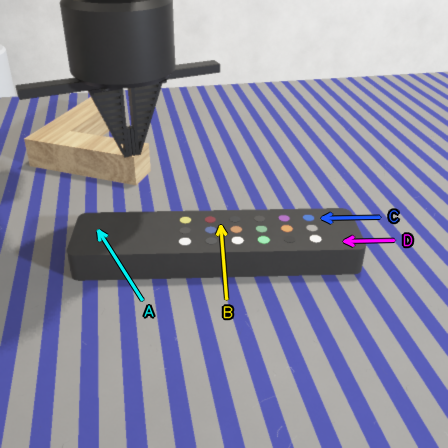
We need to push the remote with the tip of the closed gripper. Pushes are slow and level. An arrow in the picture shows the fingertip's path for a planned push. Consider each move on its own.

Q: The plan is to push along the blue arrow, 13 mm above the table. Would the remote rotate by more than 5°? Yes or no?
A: No

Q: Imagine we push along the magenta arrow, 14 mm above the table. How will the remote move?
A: It slides along with almost no turn.
